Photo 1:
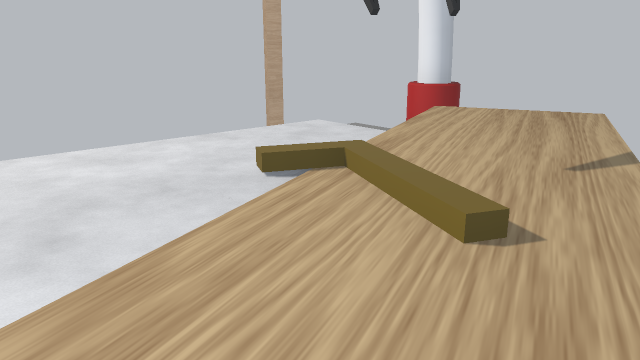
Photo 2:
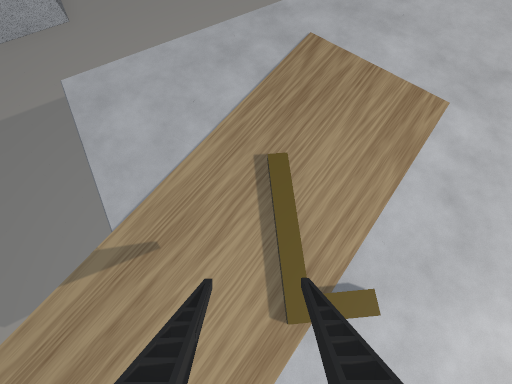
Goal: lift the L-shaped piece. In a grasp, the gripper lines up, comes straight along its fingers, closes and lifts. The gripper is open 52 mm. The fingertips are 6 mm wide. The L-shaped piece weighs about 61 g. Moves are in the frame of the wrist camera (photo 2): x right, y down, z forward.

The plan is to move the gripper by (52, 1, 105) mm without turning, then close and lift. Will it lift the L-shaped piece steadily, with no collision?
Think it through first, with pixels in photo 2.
Open fingertips: (283, 247) and (336, 247)
Their height above the table: 5 mm
Way in: a finger hits the L-shaped piece at (281, 256).
Answer: No

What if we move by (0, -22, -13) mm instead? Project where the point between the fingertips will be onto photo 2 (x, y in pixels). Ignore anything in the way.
(256, 250)

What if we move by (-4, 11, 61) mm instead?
(252, 270)

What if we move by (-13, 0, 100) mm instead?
(242, 247)

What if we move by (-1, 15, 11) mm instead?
(255, 300)

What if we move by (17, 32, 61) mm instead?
(276, 297)

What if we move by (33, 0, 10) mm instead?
(309, 277)

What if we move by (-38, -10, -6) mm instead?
(189, 269)

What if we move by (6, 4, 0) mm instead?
(266, 289)
